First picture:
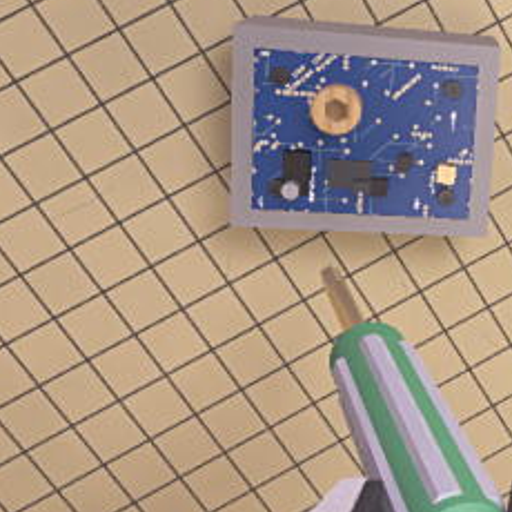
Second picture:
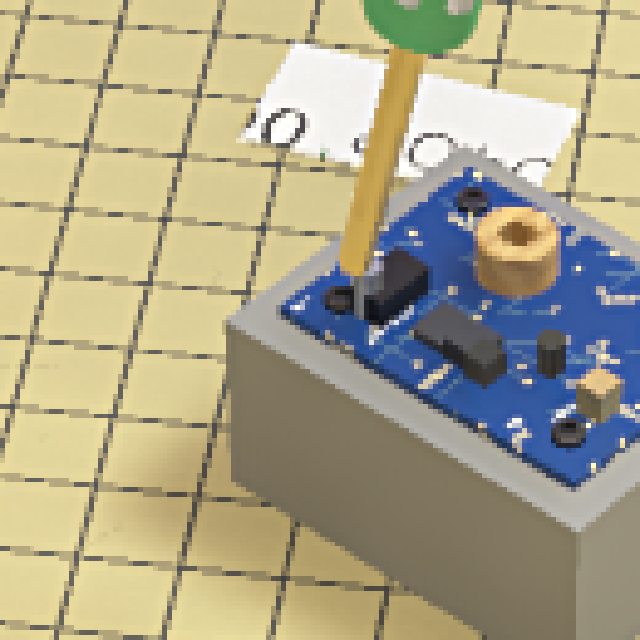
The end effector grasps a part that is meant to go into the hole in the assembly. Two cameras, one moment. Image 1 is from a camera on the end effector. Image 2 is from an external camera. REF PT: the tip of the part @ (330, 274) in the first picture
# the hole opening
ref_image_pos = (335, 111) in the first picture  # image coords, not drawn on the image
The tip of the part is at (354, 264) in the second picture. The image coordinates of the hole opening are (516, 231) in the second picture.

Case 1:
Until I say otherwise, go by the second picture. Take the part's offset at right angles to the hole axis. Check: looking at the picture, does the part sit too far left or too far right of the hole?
Too far left

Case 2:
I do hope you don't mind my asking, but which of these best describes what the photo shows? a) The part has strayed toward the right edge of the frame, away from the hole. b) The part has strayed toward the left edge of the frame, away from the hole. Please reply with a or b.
b
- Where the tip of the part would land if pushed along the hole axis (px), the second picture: (355, 365)
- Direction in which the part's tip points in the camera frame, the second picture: [-0.22, 0.44, 0.87]
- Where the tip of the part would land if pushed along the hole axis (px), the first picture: (337, 251)
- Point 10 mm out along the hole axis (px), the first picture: (330, 119)
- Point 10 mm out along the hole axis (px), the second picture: (517, 166)
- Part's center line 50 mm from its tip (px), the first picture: (376, 373)
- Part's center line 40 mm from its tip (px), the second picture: (414, 29)

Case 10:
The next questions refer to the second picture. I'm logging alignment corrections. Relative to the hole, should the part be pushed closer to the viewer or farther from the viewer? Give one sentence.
It should be pushed farther from the viewer.

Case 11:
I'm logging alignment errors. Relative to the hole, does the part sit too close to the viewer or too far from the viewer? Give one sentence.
It sits too close to the viewer.

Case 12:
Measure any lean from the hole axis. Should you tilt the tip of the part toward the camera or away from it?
toward

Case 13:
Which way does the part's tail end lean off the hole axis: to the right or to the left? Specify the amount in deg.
Right, 11°

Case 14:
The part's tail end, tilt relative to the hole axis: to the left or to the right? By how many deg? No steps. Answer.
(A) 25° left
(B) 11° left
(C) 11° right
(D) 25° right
C

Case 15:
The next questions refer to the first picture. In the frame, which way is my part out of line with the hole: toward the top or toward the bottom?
bottom

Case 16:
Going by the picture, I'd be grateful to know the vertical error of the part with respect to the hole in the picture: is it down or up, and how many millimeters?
Down, 32 mm
